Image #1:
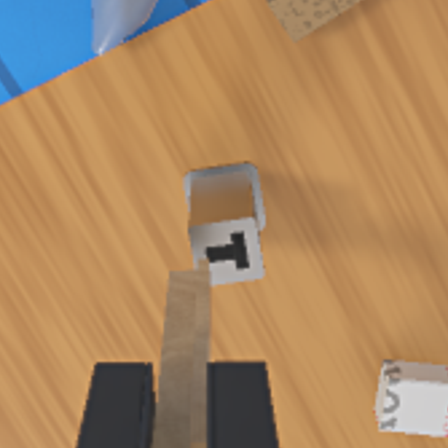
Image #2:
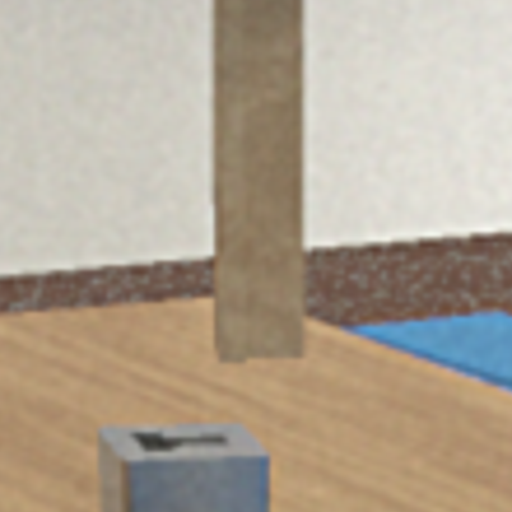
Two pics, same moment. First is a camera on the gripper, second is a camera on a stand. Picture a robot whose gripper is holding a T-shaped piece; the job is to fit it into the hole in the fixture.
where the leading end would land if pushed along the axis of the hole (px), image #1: (190, 258)
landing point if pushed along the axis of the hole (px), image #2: (260, 438)
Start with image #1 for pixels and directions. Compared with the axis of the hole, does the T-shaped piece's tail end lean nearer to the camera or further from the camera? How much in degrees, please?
further, 1°
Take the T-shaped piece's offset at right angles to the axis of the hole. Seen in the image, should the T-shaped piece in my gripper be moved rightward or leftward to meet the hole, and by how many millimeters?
Rightward, 8.5 mm
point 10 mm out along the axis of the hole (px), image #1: (227, 272)
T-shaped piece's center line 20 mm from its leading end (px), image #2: (259, 171)
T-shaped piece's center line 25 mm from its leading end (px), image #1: (186, 338)
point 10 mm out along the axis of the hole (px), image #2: (181, 351)
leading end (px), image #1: (189, 277)
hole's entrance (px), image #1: (226, 252)
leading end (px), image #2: (259, 355)
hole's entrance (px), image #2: (182, 441)
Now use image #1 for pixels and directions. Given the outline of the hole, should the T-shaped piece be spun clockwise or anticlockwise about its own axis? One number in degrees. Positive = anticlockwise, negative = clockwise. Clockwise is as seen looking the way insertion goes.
+8
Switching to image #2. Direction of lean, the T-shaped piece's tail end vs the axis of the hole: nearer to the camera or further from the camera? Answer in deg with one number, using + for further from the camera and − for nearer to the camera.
+1
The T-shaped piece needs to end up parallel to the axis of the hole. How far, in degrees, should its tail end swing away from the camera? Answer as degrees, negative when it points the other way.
-1
